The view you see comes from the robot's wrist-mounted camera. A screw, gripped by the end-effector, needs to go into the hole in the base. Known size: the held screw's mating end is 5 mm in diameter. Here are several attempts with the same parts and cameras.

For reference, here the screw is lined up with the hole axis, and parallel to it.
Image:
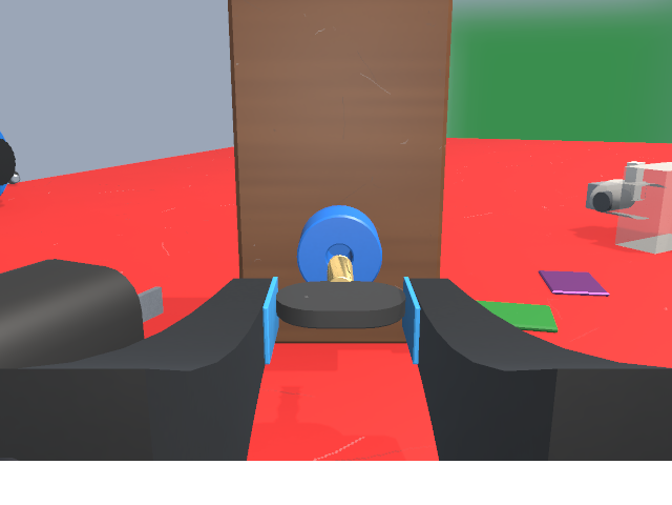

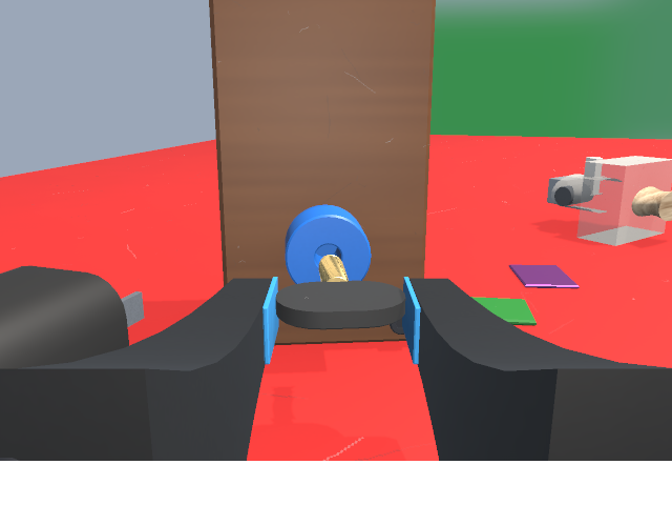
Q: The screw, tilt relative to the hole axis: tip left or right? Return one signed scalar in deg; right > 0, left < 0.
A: 0
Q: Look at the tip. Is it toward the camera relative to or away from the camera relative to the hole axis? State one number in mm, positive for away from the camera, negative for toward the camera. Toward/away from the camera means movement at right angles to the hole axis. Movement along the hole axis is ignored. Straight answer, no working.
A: 0.1
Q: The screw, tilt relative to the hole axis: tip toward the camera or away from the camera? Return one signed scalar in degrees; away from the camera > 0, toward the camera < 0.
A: 0
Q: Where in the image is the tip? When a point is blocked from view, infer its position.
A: [330, 266]
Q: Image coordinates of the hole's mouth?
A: [328, 257]
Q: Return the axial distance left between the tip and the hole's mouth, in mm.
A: 6.0 mm

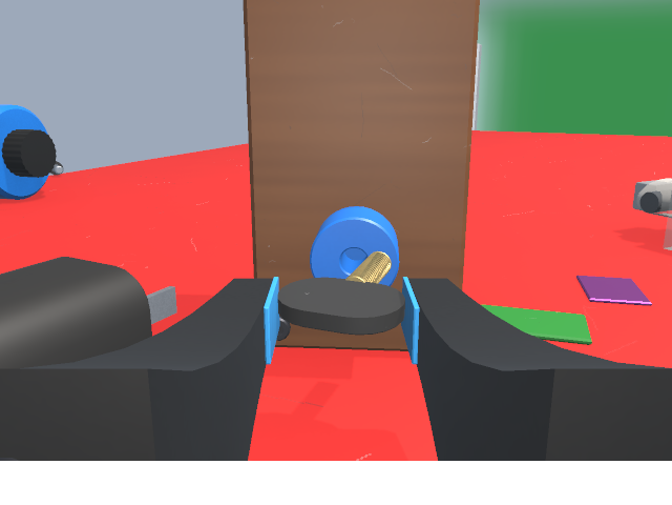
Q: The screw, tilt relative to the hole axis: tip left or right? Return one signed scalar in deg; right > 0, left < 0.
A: 17
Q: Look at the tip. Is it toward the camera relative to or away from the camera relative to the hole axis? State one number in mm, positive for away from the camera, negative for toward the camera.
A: -0.8
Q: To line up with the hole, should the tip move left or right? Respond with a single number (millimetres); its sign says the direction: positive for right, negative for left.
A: -5.1
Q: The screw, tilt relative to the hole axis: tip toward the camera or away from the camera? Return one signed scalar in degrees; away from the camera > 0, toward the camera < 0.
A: -4
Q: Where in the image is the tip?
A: [379, 262]
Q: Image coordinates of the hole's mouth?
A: [354, 261]
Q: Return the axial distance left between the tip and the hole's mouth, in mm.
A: 1.9 mm

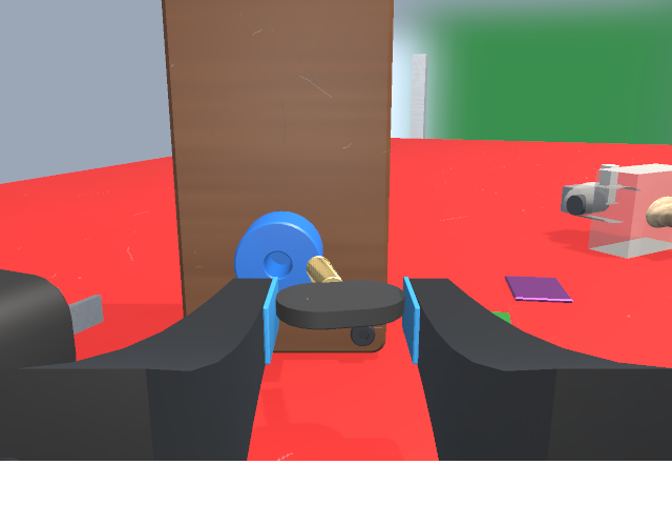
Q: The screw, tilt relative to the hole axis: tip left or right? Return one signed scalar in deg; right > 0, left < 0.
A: -11
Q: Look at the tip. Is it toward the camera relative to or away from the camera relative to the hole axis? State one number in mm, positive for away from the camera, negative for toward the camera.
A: -2.2
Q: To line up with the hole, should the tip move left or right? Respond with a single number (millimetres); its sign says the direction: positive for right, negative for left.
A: -8.0
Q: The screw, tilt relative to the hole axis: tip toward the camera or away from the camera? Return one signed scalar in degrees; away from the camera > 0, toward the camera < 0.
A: 3
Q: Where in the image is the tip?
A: [318, 267]
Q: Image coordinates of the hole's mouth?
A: [277, 265]
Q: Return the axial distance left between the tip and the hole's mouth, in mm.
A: 2.9 mm

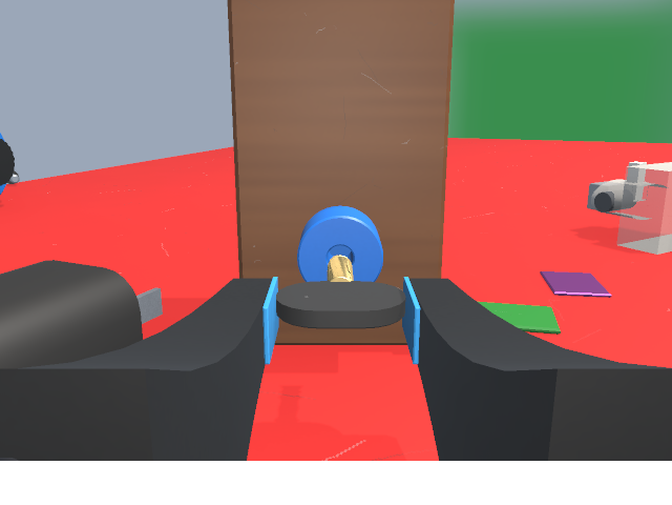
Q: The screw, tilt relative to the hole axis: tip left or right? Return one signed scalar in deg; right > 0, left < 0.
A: 0
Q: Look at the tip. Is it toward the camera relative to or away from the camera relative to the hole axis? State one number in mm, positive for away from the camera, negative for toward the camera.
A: 0.1
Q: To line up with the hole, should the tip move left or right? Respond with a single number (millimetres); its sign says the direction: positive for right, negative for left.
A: 0.1
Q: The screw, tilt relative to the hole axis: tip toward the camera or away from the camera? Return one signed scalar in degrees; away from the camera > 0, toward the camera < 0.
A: 0
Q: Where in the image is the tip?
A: [339, 266]
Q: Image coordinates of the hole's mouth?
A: [340, 258]
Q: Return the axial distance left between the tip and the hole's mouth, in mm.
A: 5.6 mm

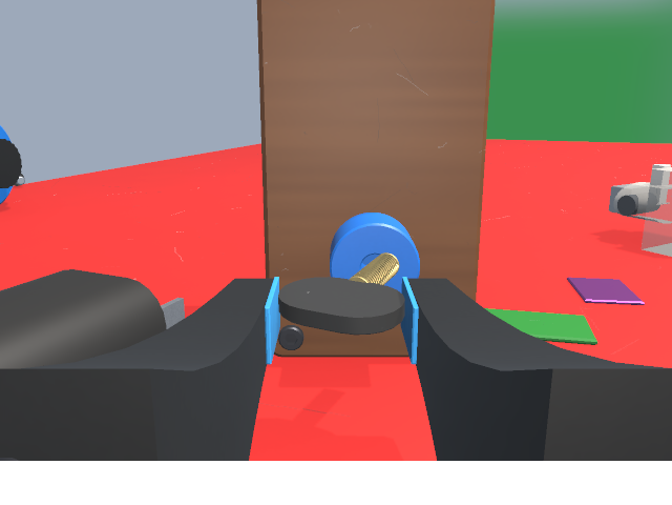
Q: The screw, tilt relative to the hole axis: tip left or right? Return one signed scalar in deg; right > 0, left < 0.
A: 26
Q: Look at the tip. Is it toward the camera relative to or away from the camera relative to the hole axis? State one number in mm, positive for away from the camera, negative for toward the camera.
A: -0.5
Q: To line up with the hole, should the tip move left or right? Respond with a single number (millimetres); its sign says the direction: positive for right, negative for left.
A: -2.7
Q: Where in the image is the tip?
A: [388, 264]
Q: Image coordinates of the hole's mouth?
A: [374, 268]
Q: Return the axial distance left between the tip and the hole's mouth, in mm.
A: 1.4 mm

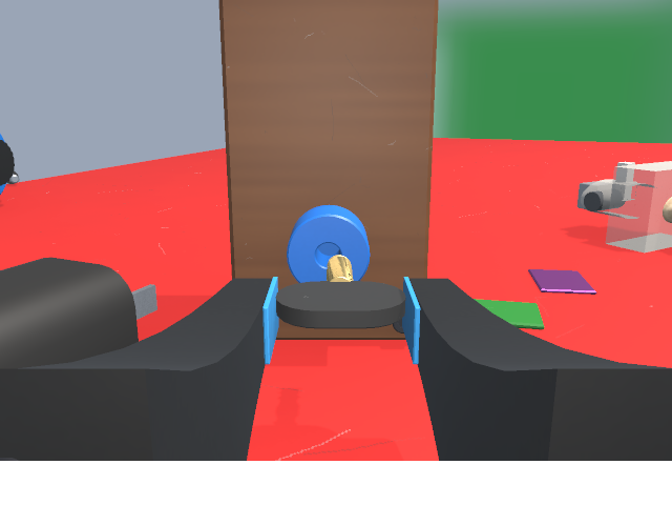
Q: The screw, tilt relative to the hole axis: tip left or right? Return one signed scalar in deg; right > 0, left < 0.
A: 0
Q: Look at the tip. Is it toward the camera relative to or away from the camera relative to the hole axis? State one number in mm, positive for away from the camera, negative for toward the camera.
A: -0.6
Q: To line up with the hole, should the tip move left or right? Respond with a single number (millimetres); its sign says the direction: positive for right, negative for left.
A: -2.3
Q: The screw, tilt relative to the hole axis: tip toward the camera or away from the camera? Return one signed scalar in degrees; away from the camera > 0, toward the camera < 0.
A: 0
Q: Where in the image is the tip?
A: [339, 266]
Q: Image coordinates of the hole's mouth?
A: [328, 255]
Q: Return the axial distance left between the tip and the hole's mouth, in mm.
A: 10.2 mm

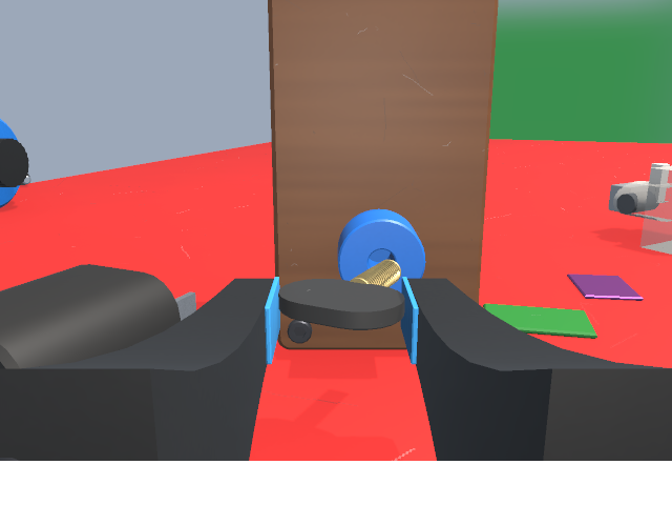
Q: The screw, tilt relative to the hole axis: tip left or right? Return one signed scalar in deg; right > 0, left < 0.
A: 25
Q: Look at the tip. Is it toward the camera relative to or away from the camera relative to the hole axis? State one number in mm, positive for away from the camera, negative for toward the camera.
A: 0.5
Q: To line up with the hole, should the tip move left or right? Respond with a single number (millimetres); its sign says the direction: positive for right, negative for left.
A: -1.1
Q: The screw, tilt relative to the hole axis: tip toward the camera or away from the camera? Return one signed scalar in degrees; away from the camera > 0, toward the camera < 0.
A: 9
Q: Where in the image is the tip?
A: [389, 271]
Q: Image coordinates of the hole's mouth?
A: [381, 262]
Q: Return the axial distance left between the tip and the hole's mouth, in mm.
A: 5.6 mm
